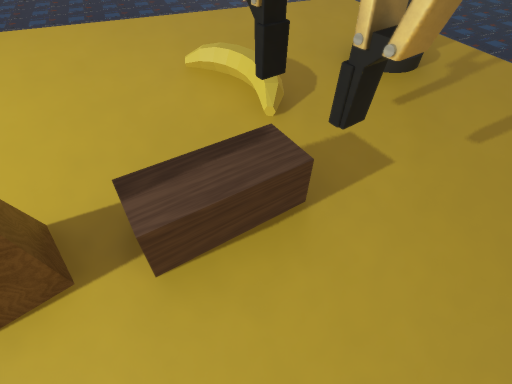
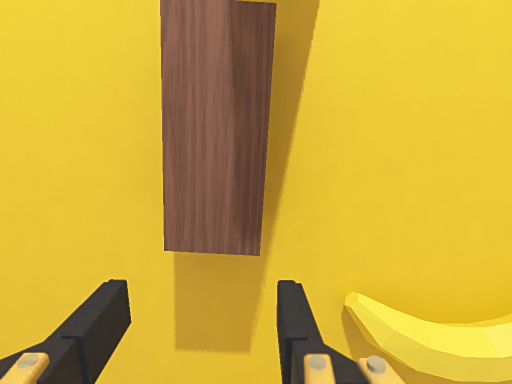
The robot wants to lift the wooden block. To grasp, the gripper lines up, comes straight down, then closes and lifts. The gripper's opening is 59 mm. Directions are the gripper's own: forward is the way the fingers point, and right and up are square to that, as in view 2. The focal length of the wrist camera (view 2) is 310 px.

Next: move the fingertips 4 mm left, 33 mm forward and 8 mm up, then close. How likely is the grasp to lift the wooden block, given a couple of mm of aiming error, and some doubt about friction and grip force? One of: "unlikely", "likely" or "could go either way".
could go either way
